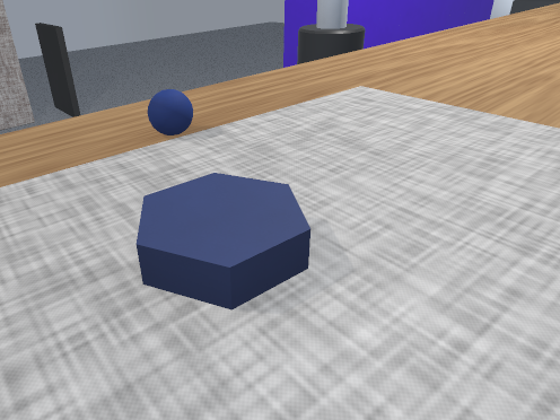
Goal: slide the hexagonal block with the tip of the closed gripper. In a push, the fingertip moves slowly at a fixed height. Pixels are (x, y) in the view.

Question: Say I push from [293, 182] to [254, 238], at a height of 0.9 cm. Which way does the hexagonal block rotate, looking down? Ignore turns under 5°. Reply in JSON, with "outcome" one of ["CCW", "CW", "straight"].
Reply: {"outcome": "CW"}

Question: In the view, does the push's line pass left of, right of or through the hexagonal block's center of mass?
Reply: Right of it

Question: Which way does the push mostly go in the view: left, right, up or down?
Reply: down
